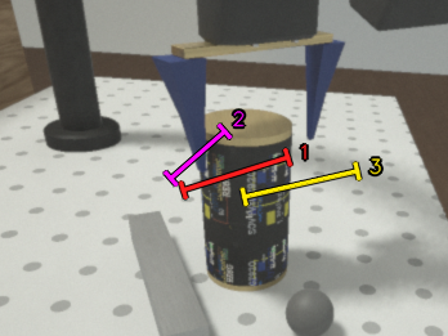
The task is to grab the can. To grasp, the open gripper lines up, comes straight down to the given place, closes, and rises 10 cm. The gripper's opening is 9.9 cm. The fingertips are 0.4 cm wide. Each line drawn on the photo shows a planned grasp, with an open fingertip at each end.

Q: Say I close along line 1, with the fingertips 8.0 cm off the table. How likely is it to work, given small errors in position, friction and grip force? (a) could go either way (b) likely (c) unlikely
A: b
